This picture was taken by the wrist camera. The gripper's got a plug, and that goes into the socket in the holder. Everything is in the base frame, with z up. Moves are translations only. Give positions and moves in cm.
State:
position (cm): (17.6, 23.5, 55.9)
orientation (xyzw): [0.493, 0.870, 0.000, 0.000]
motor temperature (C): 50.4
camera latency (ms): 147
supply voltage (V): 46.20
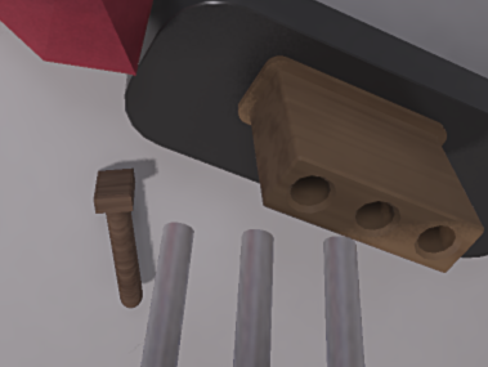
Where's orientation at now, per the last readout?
[0.493, 0.870, 0.000, 0.000]
